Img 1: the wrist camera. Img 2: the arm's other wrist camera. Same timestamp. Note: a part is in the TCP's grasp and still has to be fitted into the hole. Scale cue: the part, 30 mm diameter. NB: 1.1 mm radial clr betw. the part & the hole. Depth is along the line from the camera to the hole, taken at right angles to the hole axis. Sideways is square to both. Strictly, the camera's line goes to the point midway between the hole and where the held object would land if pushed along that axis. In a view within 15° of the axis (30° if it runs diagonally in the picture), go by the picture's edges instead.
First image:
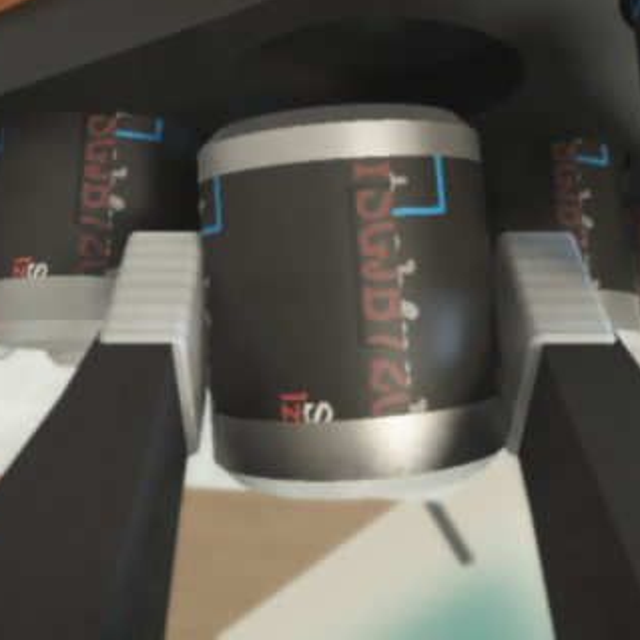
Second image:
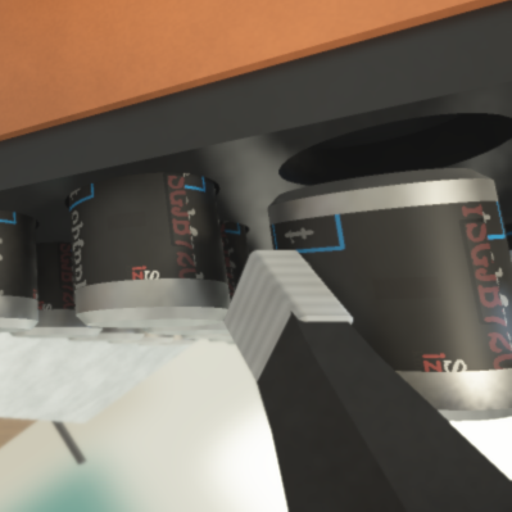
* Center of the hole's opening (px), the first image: (376, 84)
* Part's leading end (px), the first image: (335, 130)
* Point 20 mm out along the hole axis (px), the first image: (380, 264)
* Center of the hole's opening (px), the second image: (385, 155)
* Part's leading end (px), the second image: (366, 185)
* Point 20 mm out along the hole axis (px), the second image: (414, 270)
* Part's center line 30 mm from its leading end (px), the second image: (398, 367)
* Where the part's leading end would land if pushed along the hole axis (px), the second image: (359, 155)
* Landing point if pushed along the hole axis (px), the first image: (335, 84)

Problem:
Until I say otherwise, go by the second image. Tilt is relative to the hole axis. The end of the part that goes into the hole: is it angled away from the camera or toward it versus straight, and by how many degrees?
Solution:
Toward the camera, 9°

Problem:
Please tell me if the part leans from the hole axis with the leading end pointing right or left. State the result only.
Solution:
Right

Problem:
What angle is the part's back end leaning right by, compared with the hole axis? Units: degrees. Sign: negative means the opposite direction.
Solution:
-3
